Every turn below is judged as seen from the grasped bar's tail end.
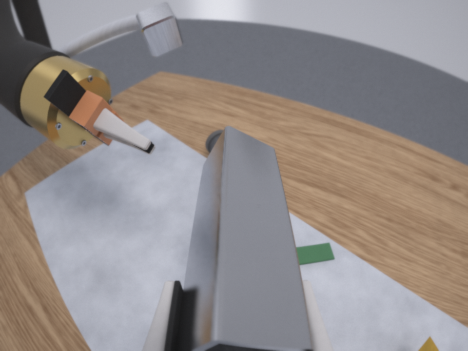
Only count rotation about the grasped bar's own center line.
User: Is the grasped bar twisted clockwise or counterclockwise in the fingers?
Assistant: Clockwise

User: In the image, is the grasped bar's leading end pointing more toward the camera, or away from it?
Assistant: Away
